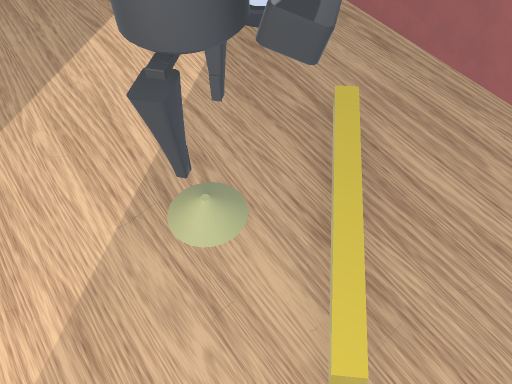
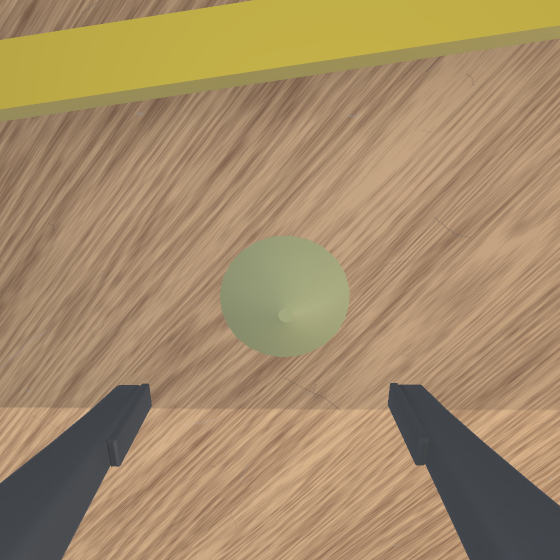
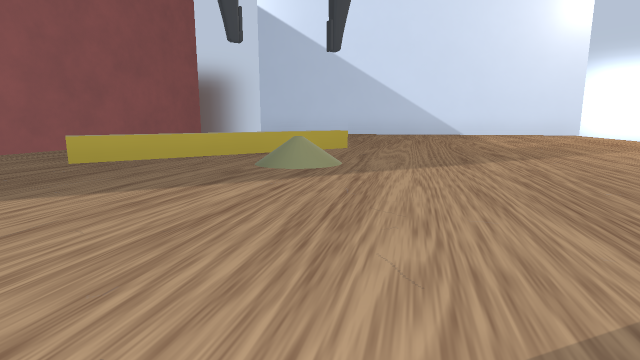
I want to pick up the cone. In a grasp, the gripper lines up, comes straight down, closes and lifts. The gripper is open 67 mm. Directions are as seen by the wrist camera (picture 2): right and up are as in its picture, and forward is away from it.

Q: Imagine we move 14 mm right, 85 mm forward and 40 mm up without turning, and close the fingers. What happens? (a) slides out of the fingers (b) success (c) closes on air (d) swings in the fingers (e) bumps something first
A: e

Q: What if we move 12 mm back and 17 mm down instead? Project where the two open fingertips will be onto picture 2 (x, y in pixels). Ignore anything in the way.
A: (134, 475) and (402, 474)

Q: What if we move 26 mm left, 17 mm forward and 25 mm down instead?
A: (90, 452) and (293, 451)

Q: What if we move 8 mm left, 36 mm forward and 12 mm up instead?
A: (163, 331) and (338, 331)

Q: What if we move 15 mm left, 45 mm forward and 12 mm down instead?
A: (154, 388) and (318, 388)
